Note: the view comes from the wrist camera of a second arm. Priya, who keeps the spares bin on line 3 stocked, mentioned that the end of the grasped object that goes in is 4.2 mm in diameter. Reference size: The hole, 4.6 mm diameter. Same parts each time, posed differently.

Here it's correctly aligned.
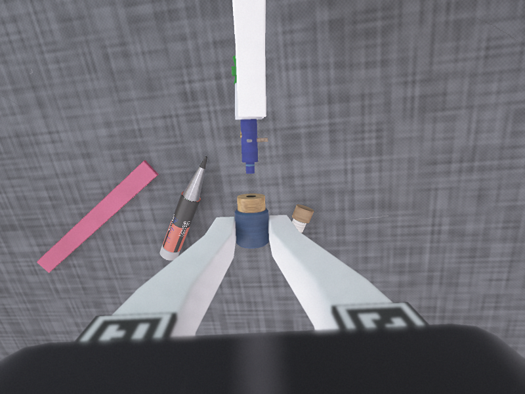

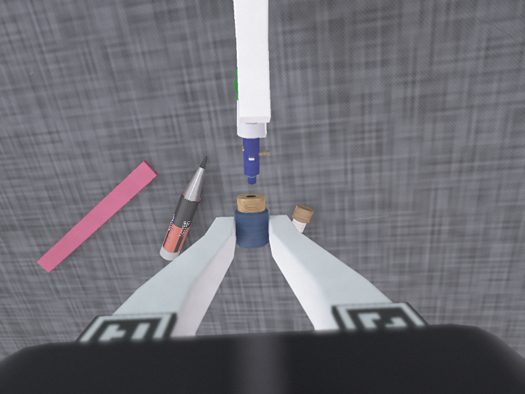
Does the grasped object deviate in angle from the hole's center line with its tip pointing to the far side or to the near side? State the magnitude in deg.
Far side, 19°

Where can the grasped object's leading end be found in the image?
(251, 182)

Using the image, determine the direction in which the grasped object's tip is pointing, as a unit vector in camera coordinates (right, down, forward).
[0.00, 0.86, 0.51]

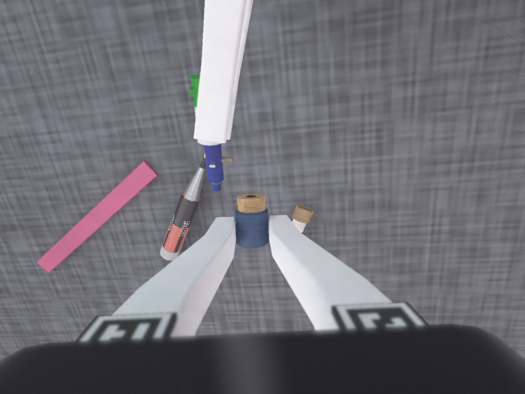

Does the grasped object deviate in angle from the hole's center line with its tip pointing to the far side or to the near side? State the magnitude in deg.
Far side, 19°

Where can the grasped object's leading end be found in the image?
(216, 189)

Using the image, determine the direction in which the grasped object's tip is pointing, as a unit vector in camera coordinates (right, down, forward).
[0.01, 0.86, 0.52]

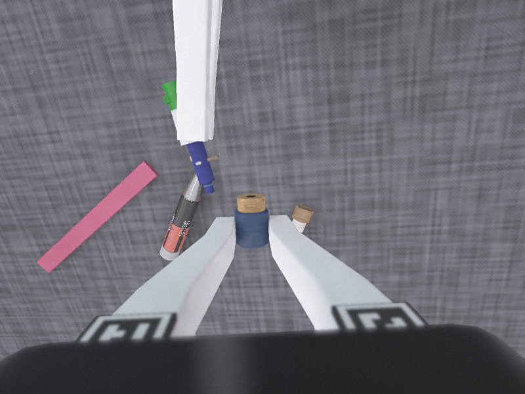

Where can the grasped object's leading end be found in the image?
(210, 192)

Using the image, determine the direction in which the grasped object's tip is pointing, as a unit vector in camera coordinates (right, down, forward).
[0.27, 0.94, 0.22]

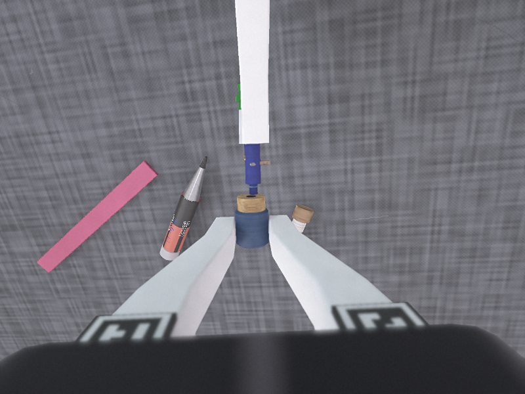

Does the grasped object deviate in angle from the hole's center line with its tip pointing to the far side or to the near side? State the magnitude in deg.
0°

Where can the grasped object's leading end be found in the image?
(253, 194)

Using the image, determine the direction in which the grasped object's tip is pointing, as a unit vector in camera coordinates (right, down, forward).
[0.02, 0.98, 0.21]

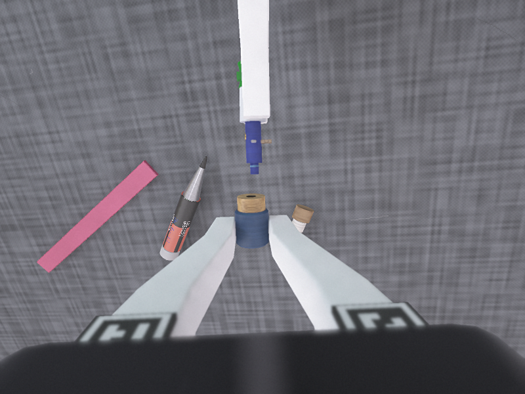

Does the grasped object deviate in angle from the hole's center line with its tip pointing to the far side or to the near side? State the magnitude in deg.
Near side, 5°

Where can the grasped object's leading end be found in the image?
(254, 174)

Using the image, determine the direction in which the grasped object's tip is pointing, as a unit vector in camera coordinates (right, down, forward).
[0.03, 0.99, 0.12]

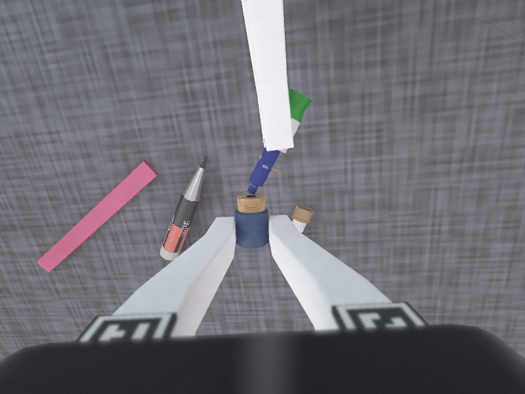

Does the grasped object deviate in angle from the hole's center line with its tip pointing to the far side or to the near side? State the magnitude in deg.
Far side, 2°

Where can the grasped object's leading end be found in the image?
(250, 192)

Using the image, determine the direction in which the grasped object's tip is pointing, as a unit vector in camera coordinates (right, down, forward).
[-0.45, 0.87, 0.20]

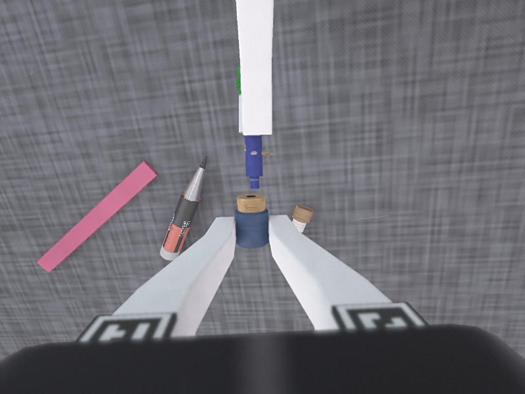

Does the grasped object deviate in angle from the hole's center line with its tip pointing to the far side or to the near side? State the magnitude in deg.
Near side, 7°

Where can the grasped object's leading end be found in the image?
(254, 188)

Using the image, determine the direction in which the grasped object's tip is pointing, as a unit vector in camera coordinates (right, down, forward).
[0.03, 1.00, 0.09]
